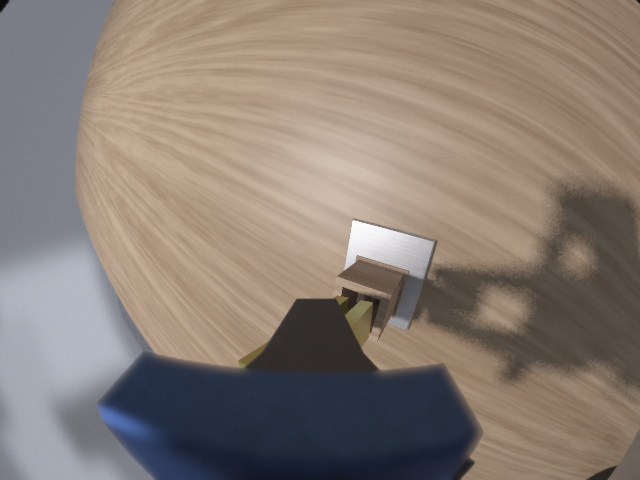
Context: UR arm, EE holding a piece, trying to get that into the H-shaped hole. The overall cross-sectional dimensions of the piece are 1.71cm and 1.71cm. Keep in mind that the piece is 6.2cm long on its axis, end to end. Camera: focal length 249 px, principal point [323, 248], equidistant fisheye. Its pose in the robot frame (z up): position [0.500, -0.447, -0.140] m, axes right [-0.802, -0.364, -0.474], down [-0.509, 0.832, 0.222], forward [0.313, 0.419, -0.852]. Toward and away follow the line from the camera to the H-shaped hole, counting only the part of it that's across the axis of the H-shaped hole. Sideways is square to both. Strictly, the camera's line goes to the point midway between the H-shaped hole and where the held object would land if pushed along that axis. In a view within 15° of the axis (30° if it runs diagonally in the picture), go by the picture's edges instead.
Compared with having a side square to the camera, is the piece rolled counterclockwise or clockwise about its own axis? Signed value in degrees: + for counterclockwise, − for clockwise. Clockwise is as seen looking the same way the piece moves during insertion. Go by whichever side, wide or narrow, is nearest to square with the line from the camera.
35
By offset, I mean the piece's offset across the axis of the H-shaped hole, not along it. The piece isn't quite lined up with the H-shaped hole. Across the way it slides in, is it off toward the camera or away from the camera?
toward
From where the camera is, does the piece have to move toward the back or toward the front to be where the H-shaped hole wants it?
back
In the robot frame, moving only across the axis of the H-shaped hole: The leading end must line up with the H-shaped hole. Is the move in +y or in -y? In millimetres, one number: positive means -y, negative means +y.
-2.5
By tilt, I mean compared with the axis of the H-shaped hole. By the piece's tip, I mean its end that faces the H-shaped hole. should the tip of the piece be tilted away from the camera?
no
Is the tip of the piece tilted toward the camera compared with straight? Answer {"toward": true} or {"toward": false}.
{"toward": false}
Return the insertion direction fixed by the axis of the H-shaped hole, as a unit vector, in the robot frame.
[0.00, 0.00, -1.00]
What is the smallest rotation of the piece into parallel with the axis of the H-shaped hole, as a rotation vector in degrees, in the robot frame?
[-6, -2, 0]
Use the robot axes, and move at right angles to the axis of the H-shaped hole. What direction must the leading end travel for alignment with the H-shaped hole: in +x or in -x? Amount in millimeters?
+x, 0.6 mm
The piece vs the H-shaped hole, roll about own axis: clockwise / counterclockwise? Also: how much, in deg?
counterclockwise, 9°
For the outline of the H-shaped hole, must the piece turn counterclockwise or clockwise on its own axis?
clockwise
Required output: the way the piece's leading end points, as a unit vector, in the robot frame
[-0.03, 0.10, -0.99]
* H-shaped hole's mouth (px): [357, 310]
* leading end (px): [353, 316]
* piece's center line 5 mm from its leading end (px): [349, 320]
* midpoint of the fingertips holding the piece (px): [317, 341]
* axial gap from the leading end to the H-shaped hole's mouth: 9.1 mm
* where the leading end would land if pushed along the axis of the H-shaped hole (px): [360, 307]
